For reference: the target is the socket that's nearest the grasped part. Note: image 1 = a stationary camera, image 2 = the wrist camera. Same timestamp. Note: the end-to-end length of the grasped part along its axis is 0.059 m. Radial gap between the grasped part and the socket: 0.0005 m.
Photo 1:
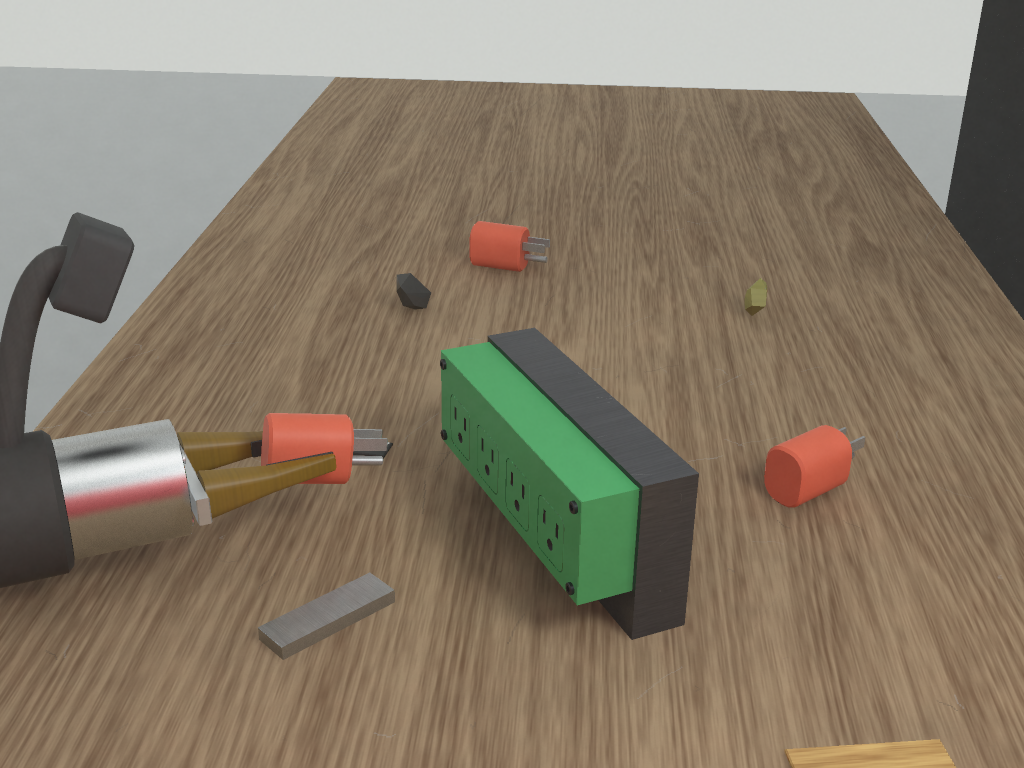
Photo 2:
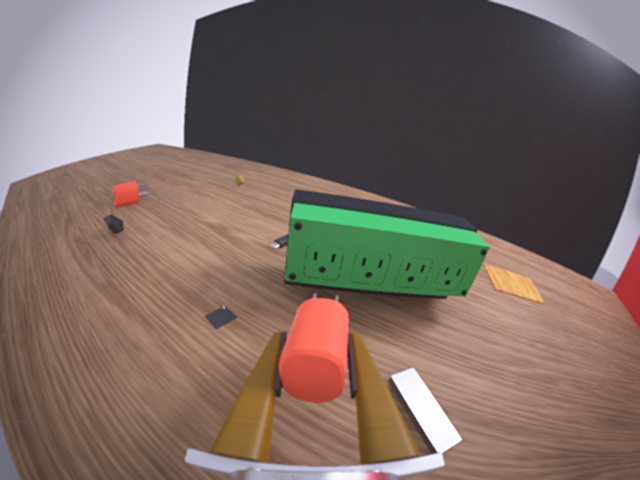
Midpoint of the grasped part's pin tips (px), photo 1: (383, 449)
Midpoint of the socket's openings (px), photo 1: (460, 427)
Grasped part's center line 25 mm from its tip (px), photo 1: (334, 449)
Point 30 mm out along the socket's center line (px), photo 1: (405, 438)
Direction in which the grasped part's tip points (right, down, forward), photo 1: [0.95, 0.03, 0.32]
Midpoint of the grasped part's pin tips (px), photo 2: (325, 306)
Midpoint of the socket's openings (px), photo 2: (323, 263)
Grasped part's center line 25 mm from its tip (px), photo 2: (320, 332)
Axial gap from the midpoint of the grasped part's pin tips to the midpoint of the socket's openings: 42.0 mm
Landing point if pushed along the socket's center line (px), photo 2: (324, 266)
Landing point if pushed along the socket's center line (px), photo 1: (461, 434)

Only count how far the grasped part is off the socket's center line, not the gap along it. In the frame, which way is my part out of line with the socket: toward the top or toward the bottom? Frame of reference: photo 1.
bottom

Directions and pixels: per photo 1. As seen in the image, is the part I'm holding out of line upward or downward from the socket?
downward

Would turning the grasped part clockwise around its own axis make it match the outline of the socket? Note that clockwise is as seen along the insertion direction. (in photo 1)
Yes

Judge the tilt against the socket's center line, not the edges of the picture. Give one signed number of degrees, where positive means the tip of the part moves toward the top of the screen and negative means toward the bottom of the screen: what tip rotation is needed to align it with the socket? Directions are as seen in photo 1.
12

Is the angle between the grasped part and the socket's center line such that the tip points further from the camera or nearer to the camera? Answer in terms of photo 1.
Nearer

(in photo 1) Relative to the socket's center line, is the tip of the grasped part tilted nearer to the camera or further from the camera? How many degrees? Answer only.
2 degrees nearer

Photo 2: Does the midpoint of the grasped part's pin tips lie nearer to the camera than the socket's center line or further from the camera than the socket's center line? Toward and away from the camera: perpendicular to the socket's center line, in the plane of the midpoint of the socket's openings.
Further

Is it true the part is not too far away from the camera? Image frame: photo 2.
No

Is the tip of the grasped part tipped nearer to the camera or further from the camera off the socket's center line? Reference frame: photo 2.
Further

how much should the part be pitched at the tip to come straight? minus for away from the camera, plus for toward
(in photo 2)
+10°
